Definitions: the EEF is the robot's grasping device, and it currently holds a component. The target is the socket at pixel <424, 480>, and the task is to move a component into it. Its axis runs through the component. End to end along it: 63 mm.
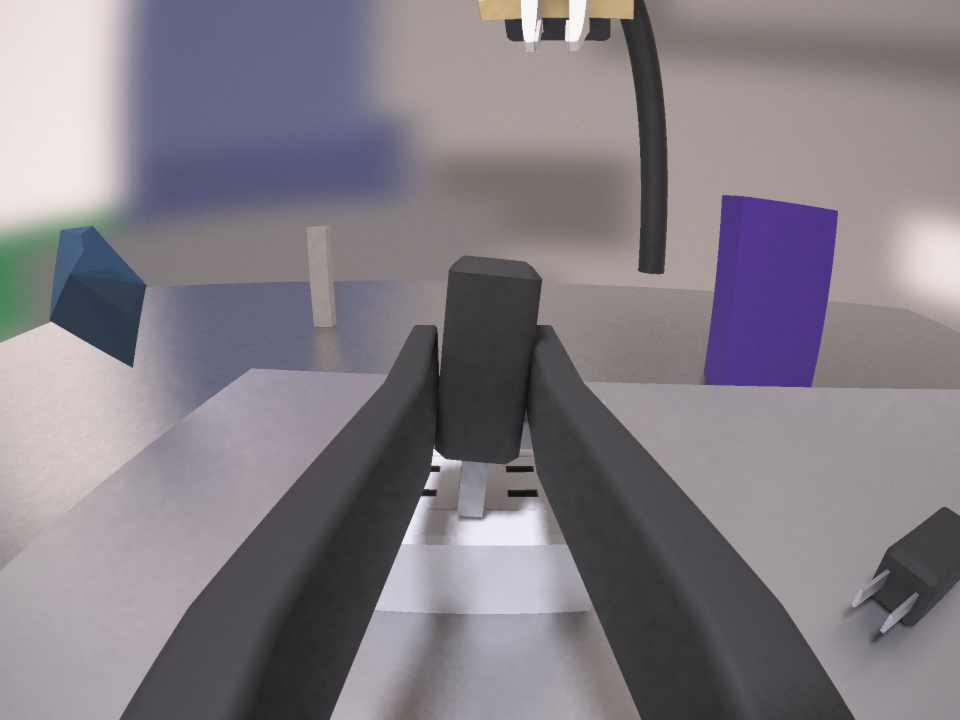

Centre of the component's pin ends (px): (470, 502)
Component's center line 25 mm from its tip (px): (479, 415)
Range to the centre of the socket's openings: 14.4 cm
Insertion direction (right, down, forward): [0.00, 0.94, 0.33]
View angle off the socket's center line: 57.0°
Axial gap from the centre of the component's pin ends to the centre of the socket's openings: 0.9 mm
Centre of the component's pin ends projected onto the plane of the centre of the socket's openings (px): (470, 505)
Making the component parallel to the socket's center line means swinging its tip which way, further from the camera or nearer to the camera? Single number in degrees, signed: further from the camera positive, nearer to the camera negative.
3.7
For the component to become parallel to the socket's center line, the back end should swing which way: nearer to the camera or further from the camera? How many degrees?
Nearer, 3.7°
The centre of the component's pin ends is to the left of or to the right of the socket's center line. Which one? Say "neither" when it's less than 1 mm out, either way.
Right
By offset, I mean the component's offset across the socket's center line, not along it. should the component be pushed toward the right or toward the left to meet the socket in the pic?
toward the left
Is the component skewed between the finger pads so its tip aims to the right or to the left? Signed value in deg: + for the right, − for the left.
-5.7
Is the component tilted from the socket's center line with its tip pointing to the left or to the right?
Left
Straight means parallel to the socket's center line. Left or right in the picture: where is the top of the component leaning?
Right
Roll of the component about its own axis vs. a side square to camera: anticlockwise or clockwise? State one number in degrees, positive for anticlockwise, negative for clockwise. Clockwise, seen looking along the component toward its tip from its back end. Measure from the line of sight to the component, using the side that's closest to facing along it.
2.4
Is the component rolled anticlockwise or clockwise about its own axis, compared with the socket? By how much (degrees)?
Anticlockwise, 0.4°
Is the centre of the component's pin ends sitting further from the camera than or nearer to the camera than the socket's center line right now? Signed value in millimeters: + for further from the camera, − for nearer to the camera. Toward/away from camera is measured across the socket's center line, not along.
-13.3
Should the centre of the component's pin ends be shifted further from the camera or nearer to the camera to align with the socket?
Further
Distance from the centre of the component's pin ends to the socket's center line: 18.1 mm
